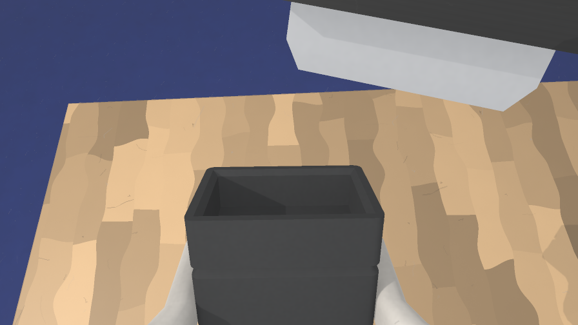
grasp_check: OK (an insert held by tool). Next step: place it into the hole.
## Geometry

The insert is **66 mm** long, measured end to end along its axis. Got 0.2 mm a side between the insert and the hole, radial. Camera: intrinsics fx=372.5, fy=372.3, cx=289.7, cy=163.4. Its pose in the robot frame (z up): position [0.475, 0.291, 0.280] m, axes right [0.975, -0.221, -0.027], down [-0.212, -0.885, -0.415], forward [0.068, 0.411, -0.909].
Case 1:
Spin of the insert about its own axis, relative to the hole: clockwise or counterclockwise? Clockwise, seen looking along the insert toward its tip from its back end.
Clockwise
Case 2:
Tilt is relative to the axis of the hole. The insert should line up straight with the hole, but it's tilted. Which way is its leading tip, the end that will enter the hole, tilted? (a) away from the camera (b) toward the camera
a
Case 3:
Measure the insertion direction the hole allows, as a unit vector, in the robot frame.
[-0.16, -0.66, -0.73]
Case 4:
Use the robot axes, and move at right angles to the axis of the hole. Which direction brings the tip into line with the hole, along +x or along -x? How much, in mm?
12.2 mm -x
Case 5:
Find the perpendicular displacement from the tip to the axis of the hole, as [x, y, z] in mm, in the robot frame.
[-12.2, 11.3, -7.5]
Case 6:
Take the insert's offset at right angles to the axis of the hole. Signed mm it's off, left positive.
-15.4 mm
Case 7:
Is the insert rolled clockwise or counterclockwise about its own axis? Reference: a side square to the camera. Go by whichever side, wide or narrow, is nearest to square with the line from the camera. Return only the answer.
Counterclockwise
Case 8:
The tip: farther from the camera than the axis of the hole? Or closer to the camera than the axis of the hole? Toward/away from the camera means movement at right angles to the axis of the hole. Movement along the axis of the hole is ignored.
Closer
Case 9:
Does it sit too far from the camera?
No.
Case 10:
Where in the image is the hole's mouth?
x=284, y=188
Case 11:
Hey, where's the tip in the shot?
x=395, y=73
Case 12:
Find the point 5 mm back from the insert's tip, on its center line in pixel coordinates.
x=407, y=31
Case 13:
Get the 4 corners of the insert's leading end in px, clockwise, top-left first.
x=317, y=45, x=476, y=76, x=503, y=111, x=298, y=69
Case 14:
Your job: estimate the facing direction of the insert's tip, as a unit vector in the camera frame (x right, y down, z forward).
[-0.14, 0.85, 0.50]
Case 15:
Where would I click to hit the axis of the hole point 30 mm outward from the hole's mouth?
x=281, y=1
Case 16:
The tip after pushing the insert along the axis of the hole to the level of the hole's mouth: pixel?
x=380, y=223
